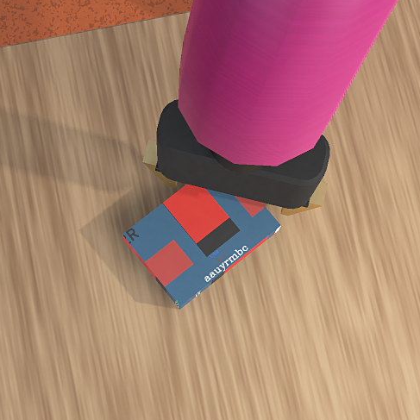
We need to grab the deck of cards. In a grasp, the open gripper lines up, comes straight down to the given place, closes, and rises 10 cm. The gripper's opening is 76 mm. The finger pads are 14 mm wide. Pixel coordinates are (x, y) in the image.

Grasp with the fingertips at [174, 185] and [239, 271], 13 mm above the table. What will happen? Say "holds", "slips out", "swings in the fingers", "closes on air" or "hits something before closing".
holds
